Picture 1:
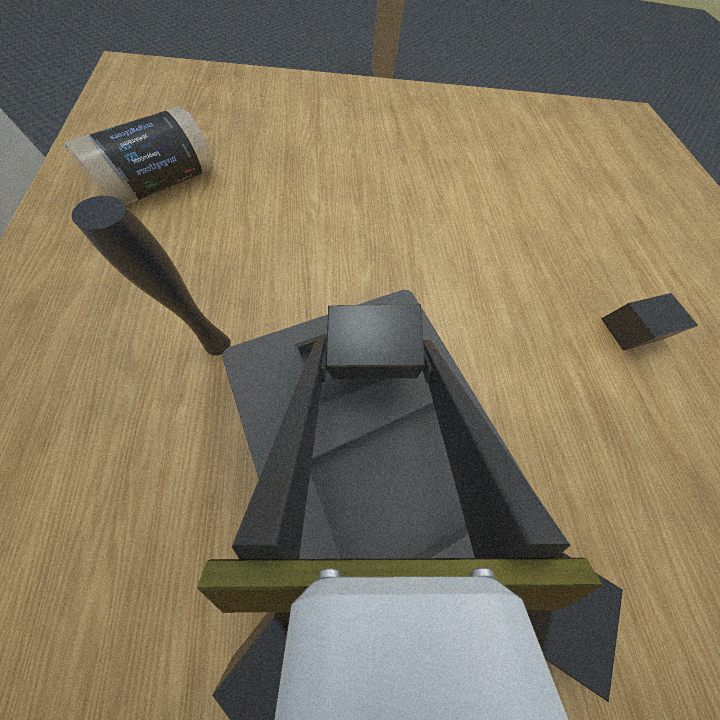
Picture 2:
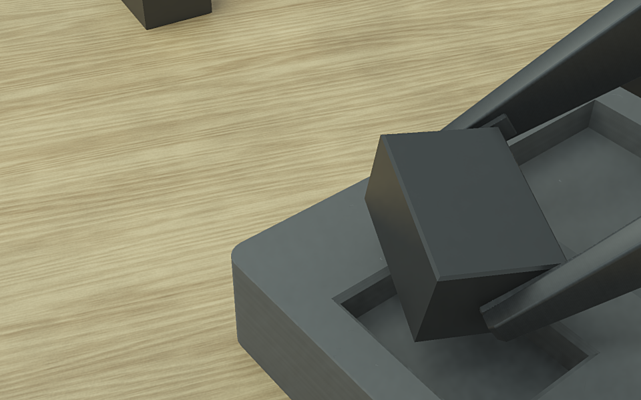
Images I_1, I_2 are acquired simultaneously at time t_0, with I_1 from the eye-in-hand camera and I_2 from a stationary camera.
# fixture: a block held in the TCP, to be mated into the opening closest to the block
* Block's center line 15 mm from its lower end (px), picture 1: (374, 343)
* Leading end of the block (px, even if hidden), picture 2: (446, 261)
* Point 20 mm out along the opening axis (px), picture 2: (469, 277)
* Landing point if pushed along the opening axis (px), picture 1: (371, 358)
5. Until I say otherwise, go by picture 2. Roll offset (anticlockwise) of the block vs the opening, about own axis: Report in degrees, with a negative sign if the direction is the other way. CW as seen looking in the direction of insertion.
-25
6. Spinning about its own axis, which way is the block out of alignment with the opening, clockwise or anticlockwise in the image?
It's out clockwise.
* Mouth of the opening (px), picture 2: (462, 324)
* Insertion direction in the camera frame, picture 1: [-0.10, 0.38, 0.92]
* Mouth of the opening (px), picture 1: (349, 357)
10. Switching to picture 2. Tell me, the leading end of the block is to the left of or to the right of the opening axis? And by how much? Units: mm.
7.3 mm left
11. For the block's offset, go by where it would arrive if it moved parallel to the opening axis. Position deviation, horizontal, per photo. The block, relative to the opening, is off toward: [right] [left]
Left
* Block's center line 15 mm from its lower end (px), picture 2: (458, 229)
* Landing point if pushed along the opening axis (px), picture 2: (442, 288)
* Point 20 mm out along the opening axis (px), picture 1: (351, 345)
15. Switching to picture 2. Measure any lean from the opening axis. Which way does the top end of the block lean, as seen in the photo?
Right
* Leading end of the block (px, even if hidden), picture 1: (373, 351)
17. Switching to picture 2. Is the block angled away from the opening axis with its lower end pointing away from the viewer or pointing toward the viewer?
Away
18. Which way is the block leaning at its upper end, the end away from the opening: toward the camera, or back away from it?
Toward the camera
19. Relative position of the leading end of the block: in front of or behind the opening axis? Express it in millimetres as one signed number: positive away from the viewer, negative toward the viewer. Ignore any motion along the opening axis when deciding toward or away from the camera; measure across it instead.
+13.7
